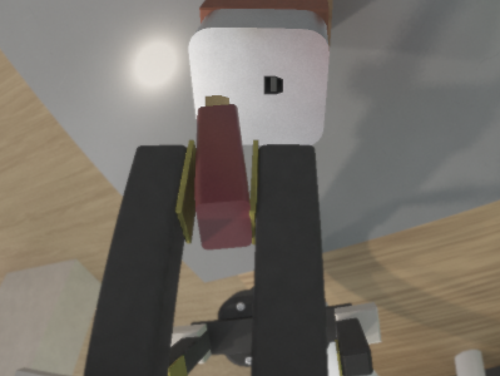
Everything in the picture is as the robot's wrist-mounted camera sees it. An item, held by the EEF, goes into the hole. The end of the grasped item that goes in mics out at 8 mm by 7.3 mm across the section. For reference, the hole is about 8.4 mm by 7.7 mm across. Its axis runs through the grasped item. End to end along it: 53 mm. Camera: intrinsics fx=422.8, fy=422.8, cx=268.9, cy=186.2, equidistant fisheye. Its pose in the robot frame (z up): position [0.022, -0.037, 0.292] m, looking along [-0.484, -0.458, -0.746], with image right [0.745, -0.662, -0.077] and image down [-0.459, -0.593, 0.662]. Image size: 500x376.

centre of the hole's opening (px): (273, 85)
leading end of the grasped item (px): (217, 106)
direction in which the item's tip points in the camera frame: [-0.13, -0.62, 0.77]
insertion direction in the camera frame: [0.08, -0.66, 0.75]
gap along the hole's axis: 37 mm
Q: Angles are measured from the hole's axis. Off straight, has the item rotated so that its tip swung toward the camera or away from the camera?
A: Away from the camera
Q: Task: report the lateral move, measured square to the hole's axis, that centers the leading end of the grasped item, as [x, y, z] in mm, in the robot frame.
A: [3.3, -18.5, 0.0]
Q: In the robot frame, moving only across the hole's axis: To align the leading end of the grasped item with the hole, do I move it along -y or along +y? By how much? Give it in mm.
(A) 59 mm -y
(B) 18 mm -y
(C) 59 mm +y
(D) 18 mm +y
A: B
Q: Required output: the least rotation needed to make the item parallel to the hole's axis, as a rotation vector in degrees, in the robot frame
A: [-6, -10, 0]
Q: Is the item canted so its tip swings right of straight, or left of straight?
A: Left
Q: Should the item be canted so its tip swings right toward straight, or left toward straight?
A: Right
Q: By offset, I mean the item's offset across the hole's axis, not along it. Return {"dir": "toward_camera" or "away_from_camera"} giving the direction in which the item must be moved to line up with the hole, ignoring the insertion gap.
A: {"dir": "away_from_camera"}
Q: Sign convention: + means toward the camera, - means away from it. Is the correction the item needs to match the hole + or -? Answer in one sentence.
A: The correction is -.
